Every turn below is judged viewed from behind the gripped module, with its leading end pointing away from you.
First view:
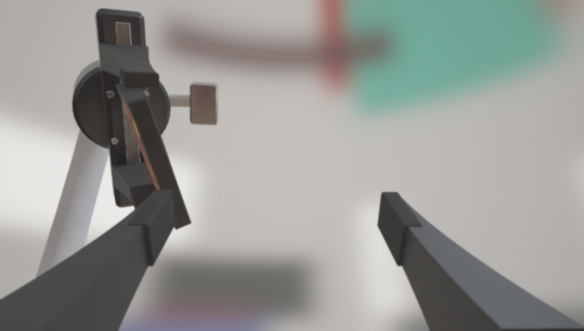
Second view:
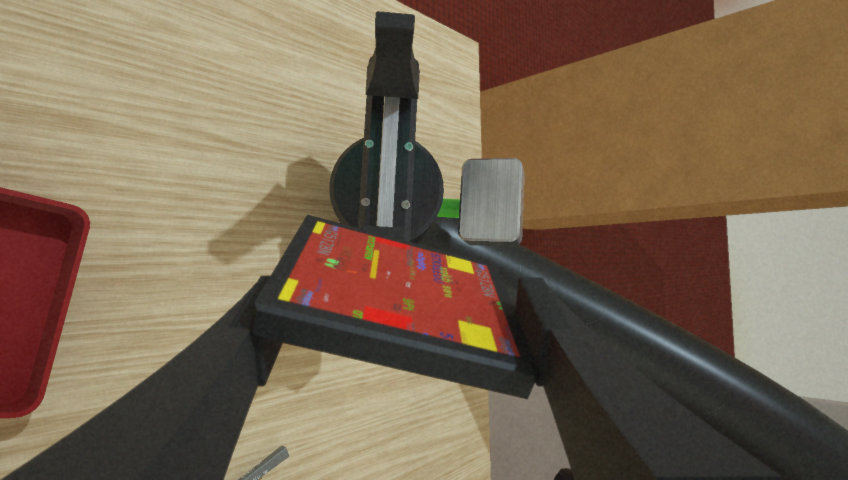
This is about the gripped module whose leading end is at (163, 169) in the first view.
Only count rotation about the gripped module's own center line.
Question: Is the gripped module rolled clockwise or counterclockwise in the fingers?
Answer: clockwise
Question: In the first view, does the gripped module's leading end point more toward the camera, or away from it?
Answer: toward
